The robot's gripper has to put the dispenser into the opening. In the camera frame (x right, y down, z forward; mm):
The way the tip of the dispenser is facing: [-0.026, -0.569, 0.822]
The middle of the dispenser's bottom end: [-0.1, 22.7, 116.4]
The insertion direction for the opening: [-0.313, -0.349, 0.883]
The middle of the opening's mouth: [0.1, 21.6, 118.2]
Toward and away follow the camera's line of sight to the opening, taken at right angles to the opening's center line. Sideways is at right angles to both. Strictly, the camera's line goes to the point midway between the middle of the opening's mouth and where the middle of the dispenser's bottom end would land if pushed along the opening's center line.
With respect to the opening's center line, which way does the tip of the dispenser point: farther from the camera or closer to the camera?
Closer

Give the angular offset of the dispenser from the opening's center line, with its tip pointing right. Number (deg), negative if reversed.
21

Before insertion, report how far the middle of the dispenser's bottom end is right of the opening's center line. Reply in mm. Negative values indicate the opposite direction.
-0.9
